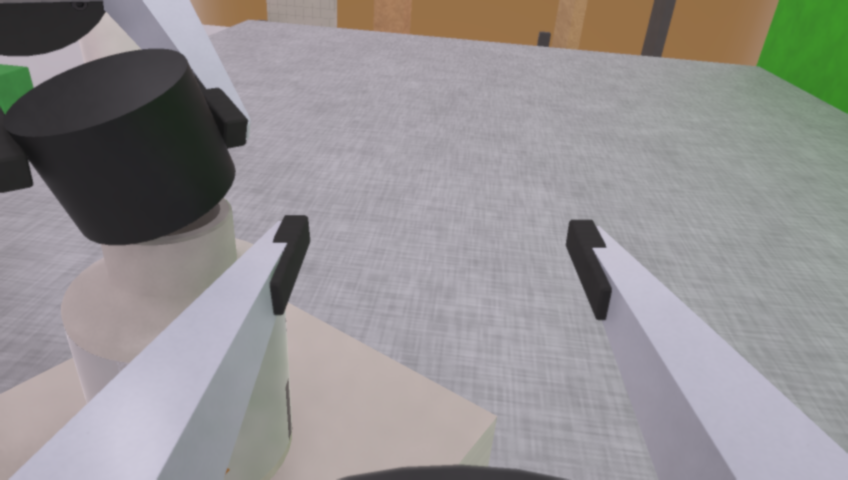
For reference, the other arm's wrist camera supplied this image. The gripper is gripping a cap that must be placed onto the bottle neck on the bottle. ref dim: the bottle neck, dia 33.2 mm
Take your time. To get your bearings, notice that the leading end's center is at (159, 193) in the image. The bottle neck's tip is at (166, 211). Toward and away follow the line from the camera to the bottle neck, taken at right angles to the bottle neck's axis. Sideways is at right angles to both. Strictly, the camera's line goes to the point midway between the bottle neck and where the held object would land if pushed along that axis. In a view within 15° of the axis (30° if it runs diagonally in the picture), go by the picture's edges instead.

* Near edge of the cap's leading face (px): (168, 235)
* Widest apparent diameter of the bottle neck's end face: 131 px
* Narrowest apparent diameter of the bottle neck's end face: 53 px
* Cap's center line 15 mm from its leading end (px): (129, 141)
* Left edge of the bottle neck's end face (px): (98, 220)
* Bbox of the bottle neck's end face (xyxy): [98, 187, 229, 241]
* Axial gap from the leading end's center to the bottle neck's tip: 8.7 mm
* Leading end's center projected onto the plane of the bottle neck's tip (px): (164, 224)
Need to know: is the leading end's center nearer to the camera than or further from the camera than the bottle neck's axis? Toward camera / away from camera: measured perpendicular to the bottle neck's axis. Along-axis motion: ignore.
Nearer
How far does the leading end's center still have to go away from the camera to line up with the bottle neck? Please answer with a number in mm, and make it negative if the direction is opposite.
7.3
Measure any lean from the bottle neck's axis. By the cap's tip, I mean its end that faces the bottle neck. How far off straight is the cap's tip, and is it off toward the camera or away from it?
5.7°, away from the camera
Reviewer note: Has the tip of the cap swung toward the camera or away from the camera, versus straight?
The tip has swung 5.7° away from the camera.
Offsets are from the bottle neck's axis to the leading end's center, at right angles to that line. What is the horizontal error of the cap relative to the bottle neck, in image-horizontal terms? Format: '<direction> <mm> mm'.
left 0.8 mm
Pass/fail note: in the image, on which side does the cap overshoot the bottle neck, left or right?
Left
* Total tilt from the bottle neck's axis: 17.8 degrees
